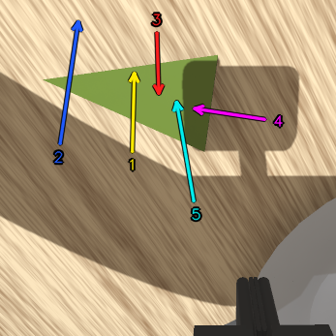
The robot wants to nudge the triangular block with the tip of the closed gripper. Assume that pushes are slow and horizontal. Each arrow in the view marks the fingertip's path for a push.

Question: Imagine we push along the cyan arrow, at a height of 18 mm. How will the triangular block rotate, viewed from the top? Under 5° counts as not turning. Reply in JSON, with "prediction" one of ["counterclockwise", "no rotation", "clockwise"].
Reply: {"prediction": "counterclockwise"}
